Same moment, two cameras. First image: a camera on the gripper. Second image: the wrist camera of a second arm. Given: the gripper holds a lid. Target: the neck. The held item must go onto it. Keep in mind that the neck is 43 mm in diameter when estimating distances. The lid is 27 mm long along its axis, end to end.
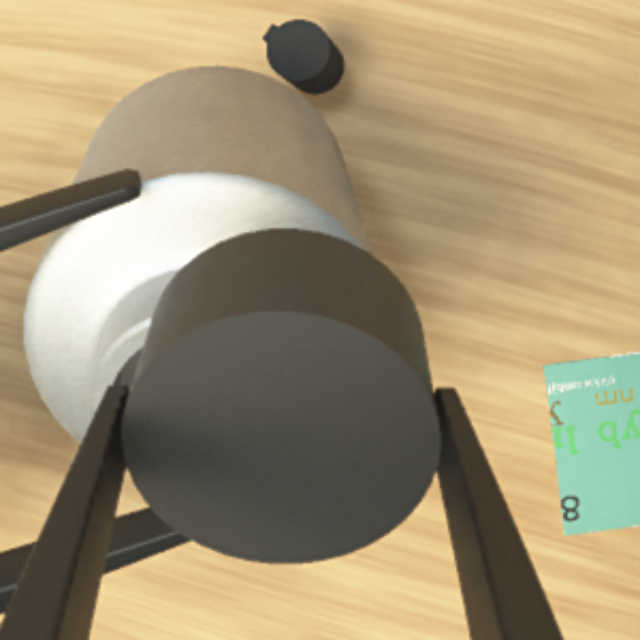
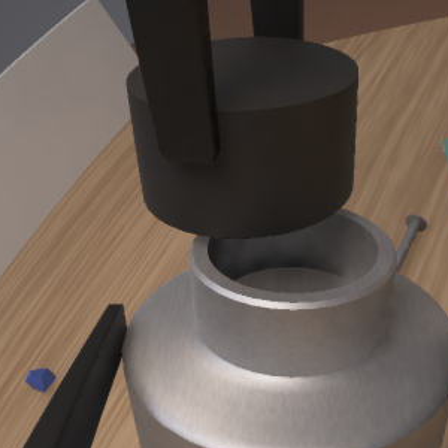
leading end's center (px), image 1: [286, 353]
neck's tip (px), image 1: [203, 410]
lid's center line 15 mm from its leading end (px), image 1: [283, 403]
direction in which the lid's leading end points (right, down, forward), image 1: [0.03, -0.63, 0.77]
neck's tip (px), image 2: [293, 245]
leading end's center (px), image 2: [247, 181]
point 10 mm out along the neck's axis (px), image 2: [293, 201]
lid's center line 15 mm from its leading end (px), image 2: [244, 121]
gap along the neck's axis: 5.7 mm
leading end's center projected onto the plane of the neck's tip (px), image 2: [248, 203]
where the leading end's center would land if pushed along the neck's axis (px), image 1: [284, 336]

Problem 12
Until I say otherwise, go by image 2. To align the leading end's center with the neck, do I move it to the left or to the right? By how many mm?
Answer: right, 9.7 mm

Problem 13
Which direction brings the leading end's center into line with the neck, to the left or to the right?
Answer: right

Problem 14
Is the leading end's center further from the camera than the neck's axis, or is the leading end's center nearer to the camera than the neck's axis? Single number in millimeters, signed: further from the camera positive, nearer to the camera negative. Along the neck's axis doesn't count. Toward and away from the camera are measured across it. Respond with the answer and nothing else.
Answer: +19.6

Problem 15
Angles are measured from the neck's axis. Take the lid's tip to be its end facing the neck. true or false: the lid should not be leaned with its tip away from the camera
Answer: true

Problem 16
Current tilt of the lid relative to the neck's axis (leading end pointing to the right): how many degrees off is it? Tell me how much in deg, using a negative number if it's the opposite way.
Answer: +1

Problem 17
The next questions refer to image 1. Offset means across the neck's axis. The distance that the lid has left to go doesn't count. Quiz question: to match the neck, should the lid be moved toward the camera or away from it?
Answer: Away from it
